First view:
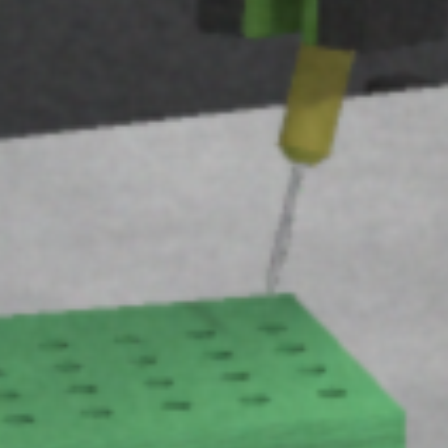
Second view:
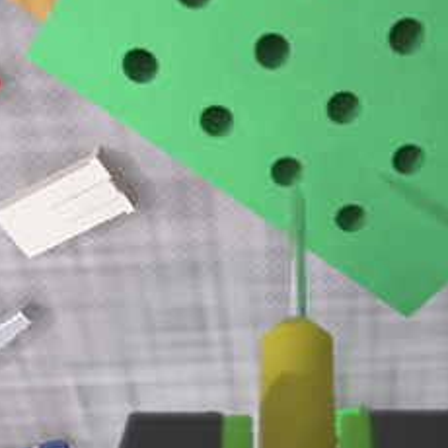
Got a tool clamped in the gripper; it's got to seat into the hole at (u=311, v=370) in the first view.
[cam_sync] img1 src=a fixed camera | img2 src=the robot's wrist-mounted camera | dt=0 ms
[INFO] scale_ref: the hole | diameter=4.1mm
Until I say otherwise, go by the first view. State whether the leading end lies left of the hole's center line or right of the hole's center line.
Left
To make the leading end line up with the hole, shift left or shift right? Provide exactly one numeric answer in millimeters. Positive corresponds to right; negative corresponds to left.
5.4
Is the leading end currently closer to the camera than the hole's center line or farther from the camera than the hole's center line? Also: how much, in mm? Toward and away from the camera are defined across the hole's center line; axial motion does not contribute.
Farther, 8.0 mm
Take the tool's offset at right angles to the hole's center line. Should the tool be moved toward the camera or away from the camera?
toward the camera
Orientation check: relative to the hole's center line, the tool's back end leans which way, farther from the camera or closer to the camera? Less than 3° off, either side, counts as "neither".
Farther
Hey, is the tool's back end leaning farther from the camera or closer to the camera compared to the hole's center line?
Farther
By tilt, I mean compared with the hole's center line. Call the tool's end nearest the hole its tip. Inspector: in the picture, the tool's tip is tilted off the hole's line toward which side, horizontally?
Left
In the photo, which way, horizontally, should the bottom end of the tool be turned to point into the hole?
Right
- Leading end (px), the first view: (270, 294)
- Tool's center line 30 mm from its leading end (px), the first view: (319, 83)
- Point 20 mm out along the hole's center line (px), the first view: (309, 228)
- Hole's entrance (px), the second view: (216, 121)
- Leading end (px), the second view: (296, 181)
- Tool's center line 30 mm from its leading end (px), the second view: (296, 427)
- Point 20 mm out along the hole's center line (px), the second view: (206, 210)
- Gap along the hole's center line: 8.5 mm
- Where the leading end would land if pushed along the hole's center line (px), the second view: (294, 146)
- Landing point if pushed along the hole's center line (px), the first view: (270, 353)
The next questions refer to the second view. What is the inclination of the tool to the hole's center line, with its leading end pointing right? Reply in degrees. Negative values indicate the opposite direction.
-1
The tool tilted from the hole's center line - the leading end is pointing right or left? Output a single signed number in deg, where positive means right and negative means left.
-1
